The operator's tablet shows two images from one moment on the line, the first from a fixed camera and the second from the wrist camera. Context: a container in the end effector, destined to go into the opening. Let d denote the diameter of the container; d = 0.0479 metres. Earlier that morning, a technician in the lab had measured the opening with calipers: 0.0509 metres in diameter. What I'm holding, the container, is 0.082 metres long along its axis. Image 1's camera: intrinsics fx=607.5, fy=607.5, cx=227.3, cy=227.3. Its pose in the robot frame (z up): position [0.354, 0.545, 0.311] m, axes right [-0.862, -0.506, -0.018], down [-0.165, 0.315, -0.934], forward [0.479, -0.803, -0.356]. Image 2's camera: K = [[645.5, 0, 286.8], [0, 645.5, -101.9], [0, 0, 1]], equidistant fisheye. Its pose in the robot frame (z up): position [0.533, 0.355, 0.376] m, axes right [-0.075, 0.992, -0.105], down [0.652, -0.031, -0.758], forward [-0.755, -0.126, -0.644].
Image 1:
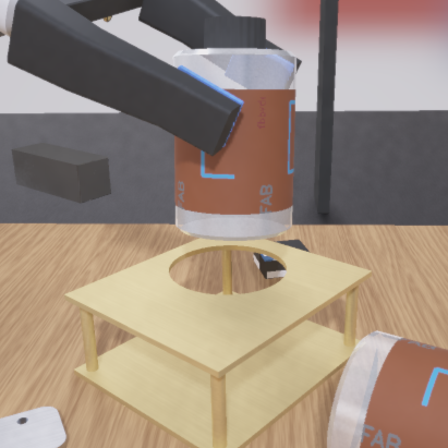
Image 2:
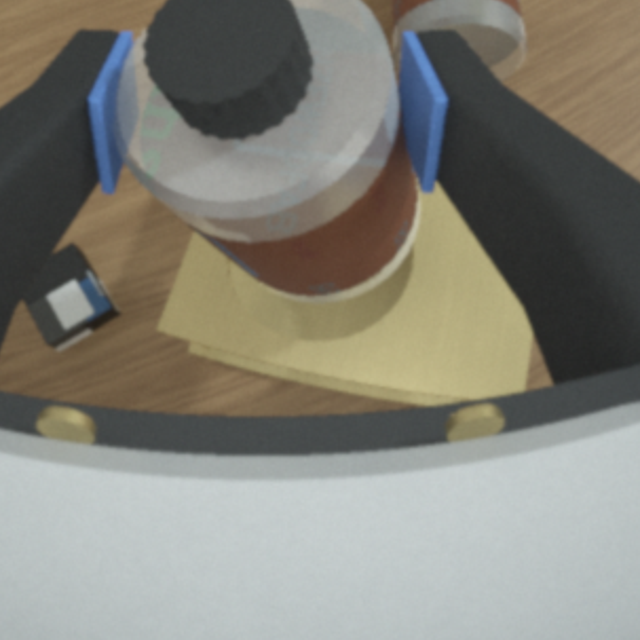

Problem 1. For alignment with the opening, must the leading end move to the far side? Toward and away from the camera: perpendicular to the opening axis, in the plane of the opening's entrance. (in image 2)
no
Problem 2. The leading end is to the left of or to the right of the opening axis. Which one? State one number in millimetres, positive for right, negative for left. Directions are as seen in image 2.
3.1
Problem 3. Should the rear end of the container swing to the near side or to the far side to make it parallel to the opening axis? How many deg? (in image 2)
far side, 1°
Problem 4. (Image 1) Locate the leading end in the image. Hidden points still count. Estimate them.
(233, 228)
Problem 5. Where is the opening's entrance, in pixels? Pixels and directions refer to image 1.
(227, 267)
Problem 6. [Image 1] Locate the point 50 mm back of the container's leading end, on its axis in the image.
(234, 104)
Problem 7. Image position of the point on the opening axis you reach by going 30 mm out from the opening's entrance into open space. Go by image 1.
(226, 201)
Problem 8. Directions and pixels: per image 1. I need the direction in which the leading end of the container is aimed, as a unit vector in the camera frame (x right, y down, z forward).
[0.00, 0.98, 0.22]
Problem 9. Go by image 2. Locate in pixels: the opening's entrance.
(319, 253)
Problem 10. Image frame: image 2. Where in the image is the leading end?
(324, 213)
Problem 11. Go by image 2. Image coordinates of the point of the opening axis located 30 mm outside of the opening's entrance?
(311, 215)
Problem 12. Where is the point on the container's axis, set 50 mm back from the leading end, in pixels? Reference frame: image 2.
(272, 128)
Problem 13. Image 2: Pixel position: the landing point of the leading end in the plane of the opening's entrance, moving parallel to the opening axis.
(328, 238)
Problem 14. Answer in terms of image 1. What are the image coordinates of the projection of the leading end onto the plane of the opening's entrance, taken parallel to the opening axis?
(234, 271)
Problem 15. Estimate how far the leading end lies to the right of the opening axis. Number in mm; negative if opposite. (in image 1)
2.8
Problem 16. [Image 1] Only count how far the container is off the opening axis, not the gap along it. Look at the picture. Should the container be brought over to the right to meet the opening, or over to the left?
left
